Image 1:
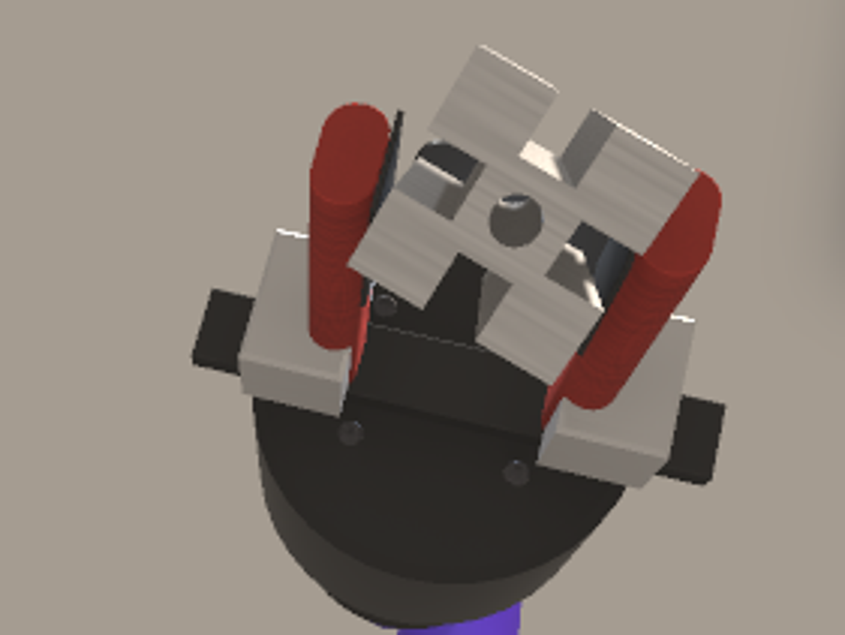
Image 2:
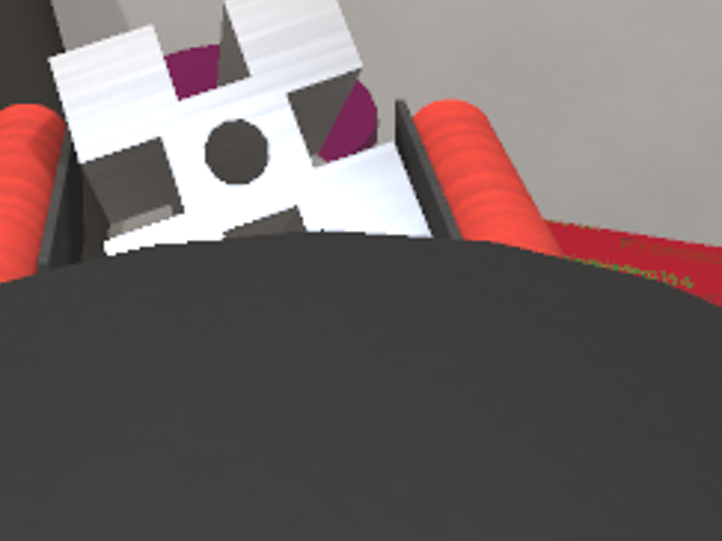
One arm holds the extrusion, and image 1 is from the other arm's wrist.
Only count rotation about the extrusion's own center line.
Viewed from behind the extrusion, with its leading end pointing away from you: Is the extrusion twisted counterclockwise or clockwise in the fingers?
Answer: counterclockwise

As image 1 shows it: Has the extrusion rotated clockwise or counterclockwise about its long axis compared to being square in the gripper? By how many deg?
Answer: clockwise, 18 degrees

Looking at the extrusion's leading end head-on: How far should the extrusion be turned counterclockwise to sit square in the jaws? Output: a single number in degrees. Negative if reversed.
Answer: 18
